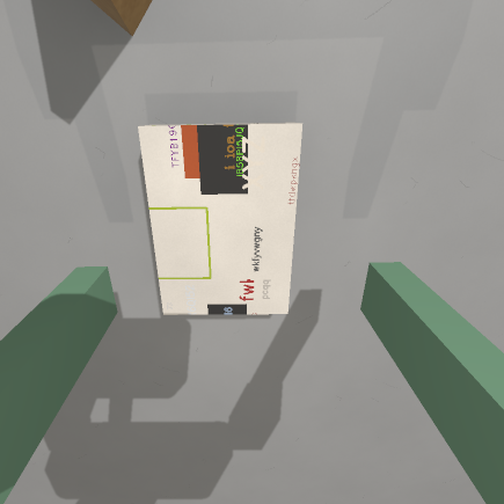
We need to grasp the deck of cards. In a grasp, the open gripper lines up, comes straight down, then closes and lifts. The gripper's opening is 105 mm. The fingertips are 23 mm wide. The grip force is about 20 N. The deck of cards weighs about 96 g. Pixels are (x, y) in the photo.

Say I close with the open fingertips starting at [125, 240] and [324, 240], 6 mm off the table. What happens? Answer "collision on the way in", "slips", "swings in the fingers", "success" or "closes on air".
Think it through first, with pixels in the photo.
Way in: clear.
The fingers overlap it by 13 mm from their tips.
Width at the pads: 67 mm
Once gripped, the pads press on it head-on.
Weight: about 96 g
Center of mass: [223, 226], 10 mm horizontally from the middle of where it's gripped
The pads can hold that.
Answer: success
